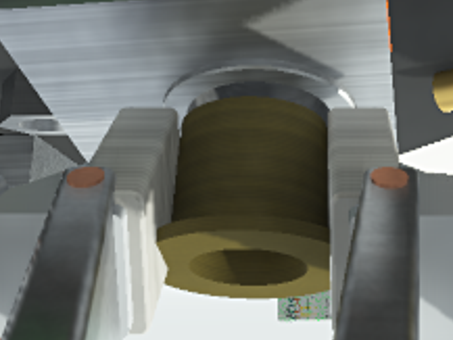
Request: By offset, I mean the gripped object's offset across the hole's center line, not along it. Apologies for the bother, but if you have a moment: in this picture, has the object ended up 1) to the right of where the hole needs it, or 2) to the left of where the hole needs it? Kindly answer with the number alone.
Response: 2
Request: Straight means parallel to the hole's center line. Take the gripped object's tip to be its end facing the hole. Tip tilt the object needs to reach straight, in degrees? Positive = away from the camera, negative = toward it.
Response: +2°
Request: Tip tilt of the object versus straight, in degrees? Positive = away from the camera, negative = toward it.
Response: -2°
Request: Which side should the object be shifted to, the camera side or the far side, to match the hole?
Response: The far side, 4.6 mm.
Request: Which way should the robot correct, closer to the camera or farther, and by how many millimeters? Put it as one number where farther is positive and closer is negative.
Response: +4.6 mm
